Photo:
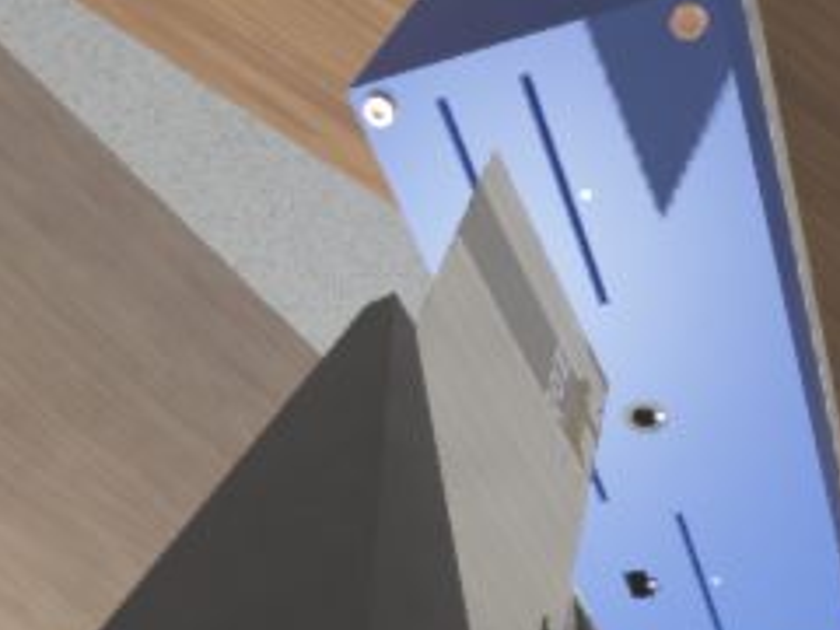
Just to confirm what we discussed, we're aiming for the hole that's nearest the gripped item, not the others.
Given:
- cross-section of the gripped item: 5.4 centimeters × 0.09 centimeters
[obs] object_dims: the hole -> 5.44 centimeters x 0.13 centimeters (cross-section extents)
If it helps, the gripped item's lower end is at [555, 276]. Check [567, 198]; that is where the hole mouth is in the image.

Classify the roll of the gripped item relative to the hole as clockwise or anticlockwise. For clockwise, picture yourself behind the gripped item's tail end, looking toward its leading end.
Anticlockwise

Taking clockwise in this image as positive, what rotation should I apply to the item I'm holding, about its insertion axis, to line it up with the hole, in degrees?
+4.5°

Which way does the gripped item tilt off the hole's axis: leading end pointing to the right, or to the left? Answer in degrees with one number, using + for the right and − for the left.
0.4

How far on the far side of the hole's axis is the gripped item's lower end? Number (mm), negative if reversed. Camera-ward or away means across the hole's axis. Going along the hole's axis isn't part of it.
-2

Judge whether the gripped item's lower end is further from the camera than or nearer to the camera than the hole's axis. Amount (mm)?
Nearer, 2 mm

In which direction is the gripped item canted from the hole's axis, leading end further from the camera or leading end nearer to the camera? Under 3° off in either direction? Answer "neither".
neither
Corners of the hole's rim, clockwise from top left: [523, 82], [529, 80], [605, 298], [600, 299]
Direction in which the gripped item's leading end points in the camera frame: [0.21, -0.64, 0.74]
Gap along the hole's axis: 30 mm
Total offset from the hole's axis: 2 mm
